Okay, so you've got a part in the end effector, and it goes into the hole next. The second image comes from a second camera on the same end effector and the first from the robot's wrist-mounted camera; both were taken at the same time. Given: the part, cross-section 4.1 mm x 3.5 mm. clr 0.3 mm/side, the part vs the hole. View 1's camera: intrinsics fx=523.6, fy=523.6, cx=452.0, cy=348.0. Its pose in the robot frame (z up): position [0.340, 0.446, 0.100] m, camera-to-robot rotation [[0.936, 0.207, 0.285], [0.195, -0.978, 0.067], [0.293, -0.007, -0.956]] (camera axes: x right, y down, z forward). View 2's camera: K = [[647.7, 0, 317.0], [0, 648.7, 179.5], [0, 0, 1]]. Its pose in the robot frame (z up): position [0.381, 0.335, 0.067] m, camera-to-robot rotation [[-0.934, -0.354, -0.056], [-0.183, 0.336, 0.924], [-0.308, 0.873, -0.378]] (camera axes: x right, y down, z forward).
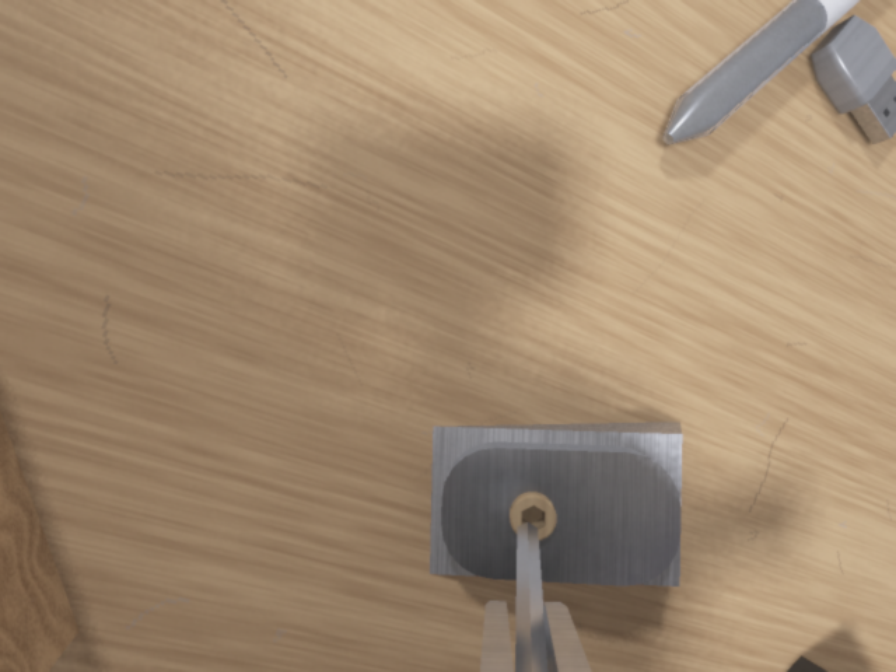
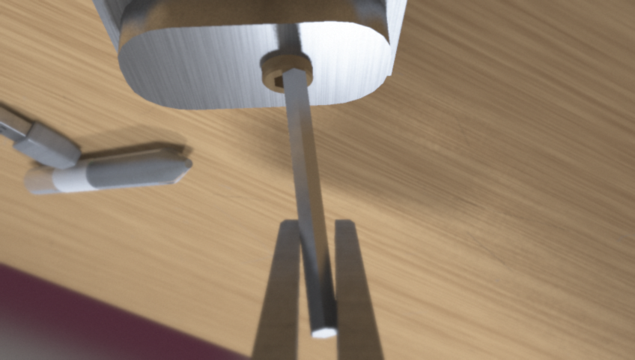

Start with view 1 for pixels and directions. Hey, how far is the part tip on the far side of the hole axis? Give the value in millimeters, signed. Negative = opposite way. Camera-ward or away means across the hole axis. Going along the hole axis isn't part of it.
1.9

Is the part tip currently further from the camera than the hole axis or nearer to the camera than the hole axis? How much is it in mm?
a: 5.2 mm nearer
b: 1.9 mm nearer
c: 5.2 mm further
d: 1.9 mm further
d

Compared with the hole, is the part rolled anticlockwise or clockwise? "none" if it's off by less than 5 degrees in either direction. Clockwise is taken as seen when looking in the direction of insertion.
none

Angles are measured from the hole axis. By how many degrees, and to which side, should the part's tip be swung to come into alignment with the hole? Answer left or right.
5 degrees, left

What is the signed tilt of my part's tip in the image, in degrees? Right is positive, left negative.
5°

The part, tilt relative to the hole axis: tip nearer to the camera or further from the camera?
Nearer
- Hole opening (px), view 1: (533, 518)
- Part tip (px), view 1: (527, 532)
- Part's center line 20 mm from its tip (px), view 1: (529, 599)
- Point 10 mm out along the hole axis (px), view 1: (539, 538)
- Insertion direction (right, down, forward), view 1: [0.07, 0.02, 1.00]
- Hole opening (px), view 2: (287, 81)
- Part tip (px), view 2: (294, 75)
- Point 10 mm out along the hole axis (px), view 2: (289, 137)
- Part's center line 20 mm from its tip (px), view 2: (307, 186)
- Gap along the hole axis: 0.4 mm
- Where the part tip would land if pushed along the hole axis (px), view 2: (293, 73)
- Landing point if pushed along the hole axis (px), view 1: (527, 531)
